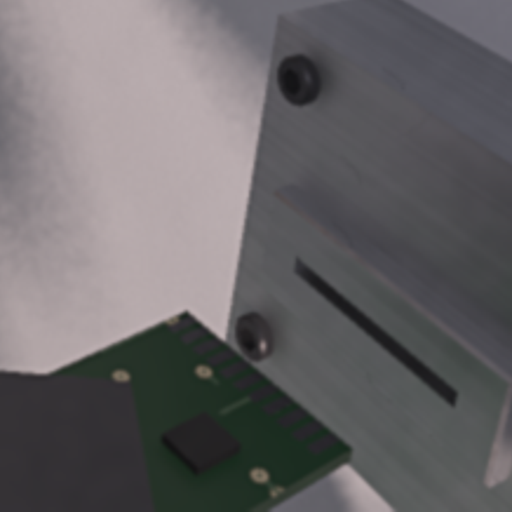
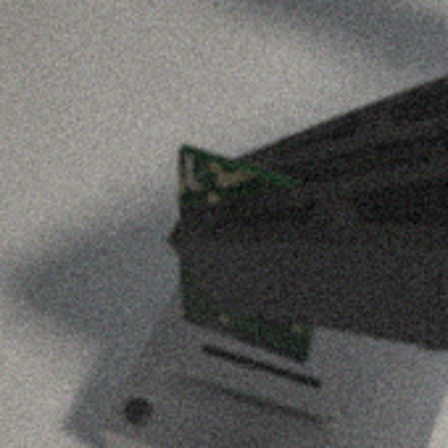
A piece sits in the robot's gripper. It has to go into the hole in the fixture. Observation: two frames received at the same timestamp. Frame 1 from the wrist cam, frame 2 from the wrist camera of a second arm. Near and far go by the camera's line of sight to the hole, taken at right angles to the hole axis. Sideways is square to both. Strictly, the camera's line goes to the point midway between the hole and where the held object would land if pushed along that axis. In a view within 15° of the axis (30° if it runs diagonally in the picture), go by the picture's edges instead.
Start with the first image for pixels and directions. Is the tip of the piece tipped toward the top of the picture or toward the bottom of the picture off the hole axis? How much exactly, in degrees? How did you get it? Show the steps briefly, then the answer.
Tip at [265, 380]
10 mm back along its center line: [193, 418]
If it were straight, that would be at [187, 412]
The difference has a component of 7.8 px toward the bottom of the picture
At about 11.04 px/mm, that's 7.8 / 11.04 = 0.7 mm
Its rear end leans asin(0.7 / 10) = 4° that way, so its tip points toward the top of the picture
Answer: Up, 4°

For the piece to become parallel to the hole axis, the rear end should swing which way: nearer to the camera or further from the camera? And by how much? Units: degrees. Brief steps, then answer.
If it were straight, the piece would be seen about 55° from end-on
It's seen about 52° from end-on
Its rear end leans 55 - 52 = 3° nearer to the camera, so its tip points further from the camera
Answer: Further, 3°

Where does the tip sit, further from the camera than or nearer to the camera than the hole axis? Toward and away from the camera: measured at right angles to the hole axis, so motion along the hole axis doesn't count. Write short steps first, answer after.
The first image: tip at [265, 380], hole at [370, 328]
The second image: tip at [243, 339], hole at [260, 366]
Let g be the gap along the axis, d the offset away from the first image's camera, and s the offset downward in the first image
s ≈ 1.0 mm
In the first image it looks 11.9 mm out along the axis: 0.78 g + 0.63 d = 11.9
In the second image it looks -2.7 mm across the axis (right is positive): -0.9 d + 0.43 s = -2.7
Solving: g = 12.4 mm, d = 3.5 mm
Answer: Further
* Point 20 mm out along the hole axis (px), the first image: [221, 386]
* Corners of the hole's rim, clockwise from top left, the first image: [296, 256], [458, 392], [454, 409], [293, 271]
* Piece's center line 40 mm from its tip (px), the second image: [258, 184]
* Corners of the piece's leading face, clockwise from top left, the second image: [184, 313], [308, 359], [305, 366], [180, 320]
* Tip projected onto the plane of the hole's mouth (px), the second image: [247, 377]
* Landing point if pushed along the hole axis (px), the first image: [355, 344]

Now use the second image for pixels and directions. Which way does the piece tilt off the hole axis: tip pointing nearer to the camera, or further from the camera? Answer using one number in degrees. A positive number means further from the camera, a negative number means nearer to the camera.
2

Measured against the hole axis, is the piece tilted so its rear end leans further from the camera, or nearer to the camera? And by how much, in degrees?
Nearer, 2°
